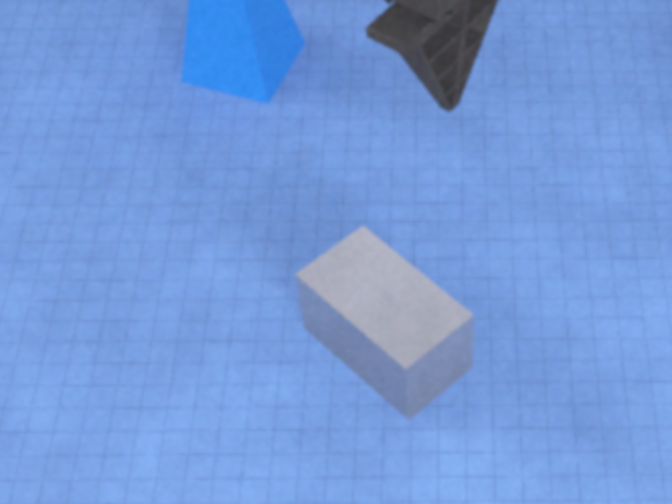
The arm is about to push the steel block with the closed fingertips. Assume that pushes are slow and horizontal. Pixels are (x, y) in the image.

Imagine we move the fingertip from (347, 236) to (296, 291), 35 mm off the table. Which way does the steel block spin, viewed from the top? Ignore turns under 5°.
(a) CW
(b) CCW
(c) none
b
